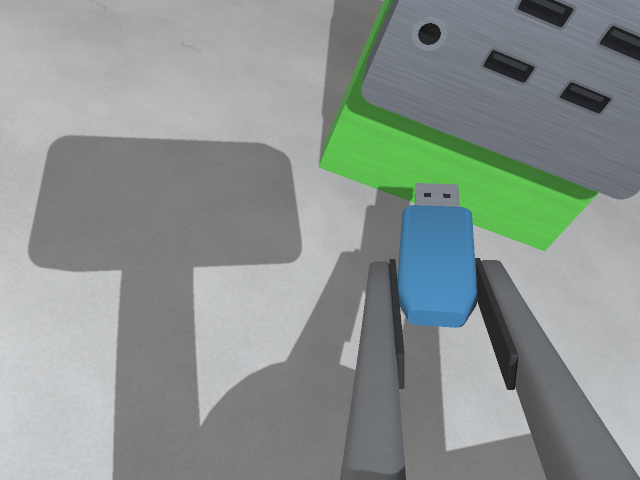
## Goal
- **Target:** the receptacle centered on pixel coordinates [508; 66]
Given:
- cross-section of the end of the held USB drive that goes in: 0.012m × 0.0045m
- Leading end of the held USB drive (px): (436, 189)
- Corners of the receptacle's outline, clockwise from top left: (492, 49), (535, 67), (524, 83), (482, 66)
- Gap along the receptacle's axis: 15 mm
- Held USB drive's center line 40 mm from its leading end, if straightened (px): (436, 292)
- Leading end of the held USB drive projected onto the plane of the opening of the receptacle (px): (436, 159)
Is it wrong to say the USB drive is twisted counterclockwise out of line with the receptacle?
No
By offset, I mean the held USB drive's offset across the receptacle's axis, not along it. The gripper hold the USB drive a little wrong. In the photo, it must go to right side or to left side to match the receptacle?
Right side
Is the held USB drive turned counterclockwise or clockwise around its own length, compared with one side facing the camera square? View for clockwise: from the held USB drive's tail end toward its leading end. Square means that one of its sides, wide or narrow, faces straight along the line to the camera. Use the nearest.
Clockwise
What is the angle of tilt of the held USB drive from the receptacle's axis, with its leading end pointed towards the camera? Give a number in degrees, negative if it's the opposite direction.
0
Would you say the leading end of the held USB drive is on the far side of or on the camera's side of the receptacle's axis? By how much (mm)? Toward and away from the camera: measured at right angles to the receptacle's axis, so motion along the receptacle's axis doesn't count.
Far side, 27 mm
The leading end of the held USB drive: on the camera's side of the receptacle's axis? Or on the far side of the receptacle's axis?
Far side
